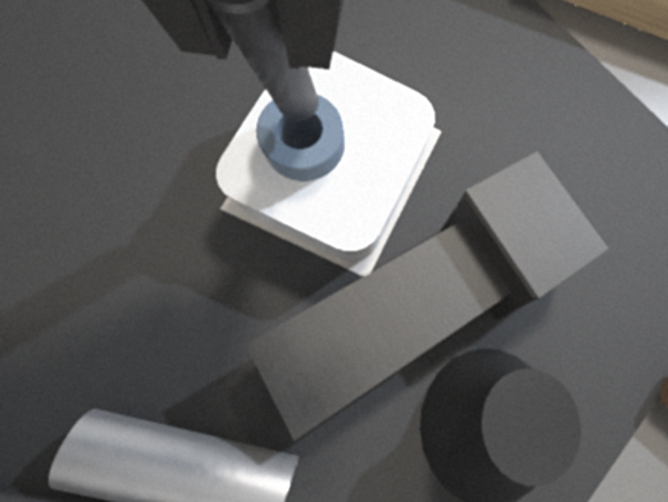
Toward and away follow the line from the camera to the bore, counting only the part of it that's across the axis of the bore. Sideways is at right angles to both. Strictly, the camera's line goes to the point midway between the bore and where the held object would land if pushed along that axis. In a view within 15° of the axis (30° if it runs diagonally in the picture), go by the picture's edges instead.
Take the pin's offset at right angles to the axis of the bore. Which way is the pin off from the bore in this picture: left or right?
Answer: right
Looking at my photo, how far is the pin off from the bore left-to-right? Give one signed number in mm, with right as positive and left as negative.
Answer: +1.6 mm
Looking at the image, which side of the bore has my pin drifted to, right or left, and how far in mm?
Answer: Right, 1.6 mm
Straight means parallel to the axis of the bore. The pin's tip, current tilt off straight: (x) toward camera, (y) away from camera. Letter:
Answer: y
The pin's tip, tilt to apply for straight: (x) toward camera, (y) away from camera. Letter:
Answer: x
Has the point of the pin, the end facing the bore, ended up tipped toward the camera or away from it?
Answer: Away from it
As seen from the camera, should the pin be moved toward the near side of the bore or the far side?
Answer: near
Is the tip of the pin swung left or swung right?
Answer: It's swung right.
